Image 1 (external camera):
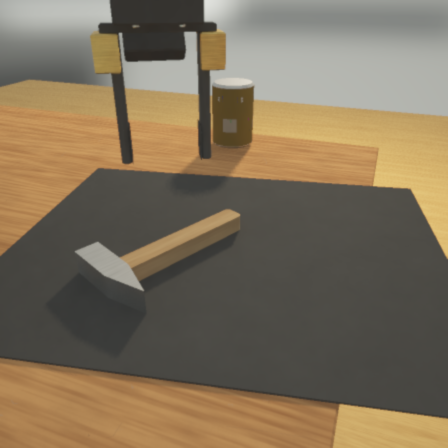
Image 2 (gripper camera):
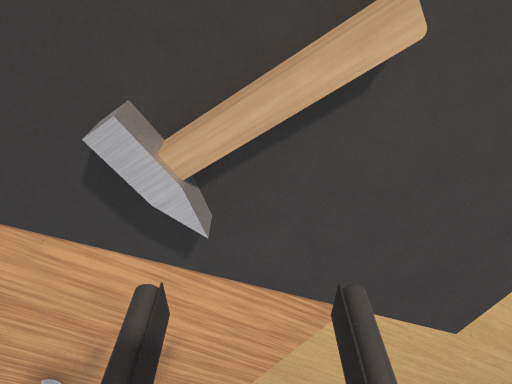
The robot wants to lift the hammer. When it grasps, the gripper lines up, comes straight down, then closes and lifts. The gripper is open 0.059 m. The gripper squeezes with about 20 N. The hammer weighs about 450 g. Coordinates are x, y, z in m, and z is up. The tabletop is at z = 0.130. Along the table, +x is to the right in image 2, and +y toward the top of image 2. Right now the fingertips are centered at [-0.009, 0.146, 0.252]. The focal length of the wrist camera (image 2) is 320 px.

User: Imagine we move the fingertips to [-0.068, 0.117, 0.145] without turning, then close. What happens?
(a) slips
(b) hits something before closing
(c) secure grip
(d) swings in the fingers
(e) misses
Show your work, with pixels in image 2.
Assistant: Open fingertips: [121, 190] and [208, 191]
Their height above the table: 0.015 m
Way in: clear.
The fingers overlap it by 0.011 m from their tips.
Width at the pads: 0.034 m
Once gripped, the pads press on it about 10° from head-on.
Weight: about 450 g
Center of mass: [164, 162], 0.021 m horizontally from the middle of where it's gripped
The pads can hold that.
Answer: c

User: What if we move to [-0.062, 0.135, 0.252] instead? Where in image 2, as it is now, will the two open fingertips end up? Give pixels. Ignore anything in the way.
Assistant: [27, 317] and [187, 318]

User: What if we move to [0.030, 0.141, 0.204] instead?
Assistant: [271, 219] and [393, 220]
